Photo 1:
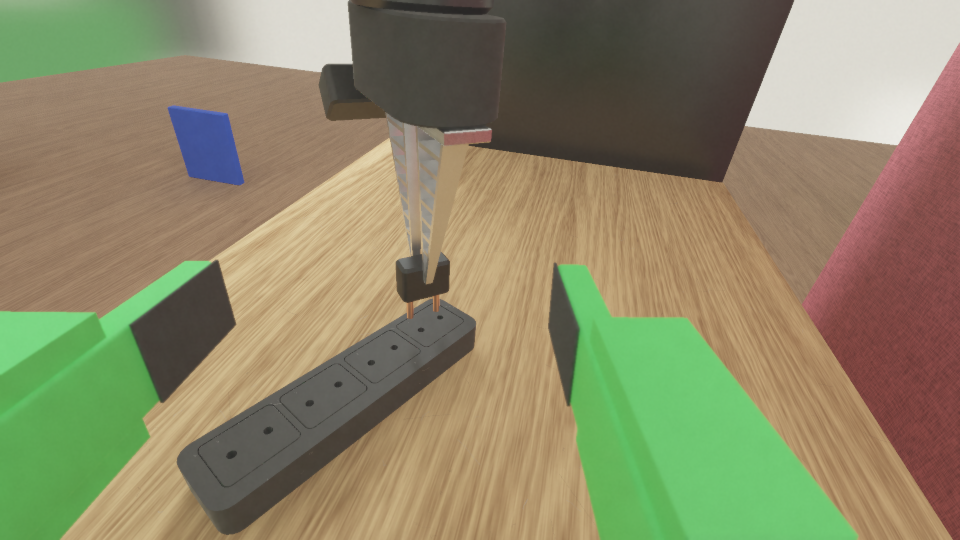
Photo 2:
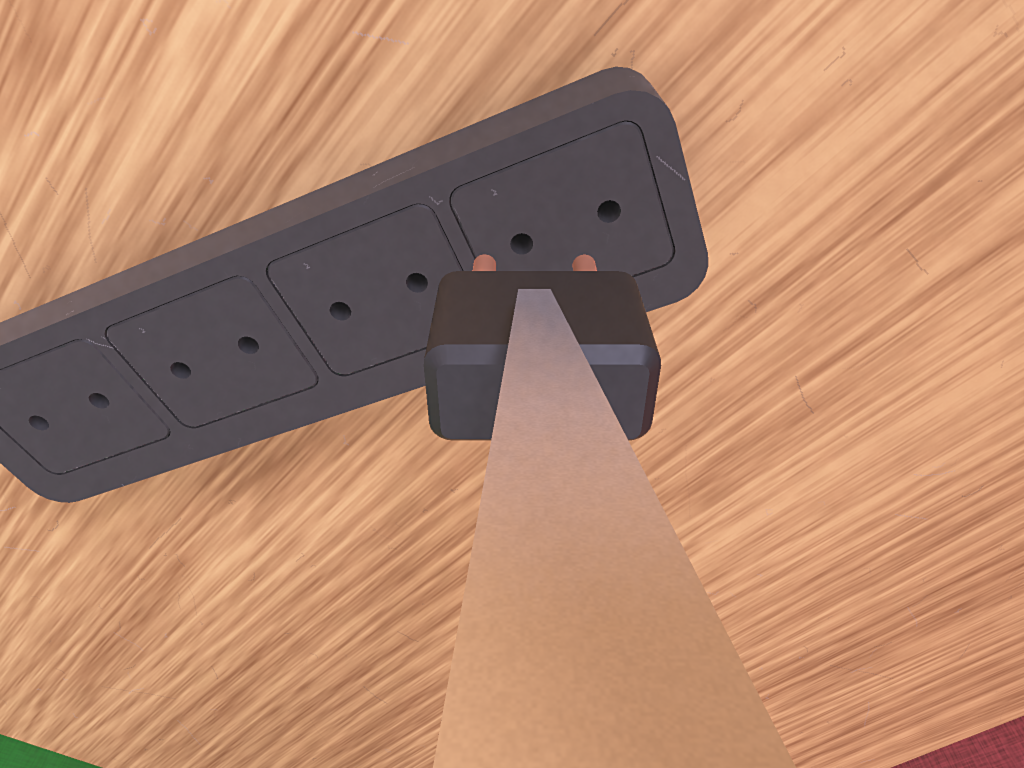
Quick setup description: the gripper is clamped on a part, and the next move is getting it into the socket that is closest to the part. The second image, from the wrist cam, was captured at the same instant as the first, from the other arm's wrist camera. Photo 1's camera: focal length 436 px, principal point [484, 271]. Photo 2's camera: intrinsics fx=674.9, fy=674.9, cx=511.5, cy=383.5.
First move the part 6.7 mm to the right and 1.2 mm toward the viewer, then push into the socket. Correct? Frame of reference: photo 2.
Not yet. Twist the part 21.8° anticlockwise, as seen from its back end. Then make that move, and guide it straight in.
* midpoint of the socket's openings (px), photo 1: [430, 323]
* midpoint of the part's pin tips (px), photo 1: [423, 314]
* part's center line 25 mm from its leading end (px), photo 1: [423, 284]
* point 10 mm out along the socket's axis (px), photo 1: [430, 312]
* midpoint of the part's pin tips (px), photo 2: [534, 263]
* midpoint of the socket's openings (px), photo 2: [564, 228]
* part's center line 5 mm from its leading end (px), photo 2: [534, 275]
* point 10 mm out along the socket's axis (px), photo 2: [567, 248]
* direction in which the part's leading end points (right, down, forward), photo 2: [0.00, -0.58, 0.81]
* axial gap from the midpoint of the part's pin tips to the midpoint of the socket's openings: 12.5 mm
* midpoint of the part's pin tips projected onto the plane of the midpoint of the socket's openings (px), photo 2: [532, 237]
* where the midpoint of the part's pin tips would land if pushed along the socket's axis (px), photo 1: [423, 327]
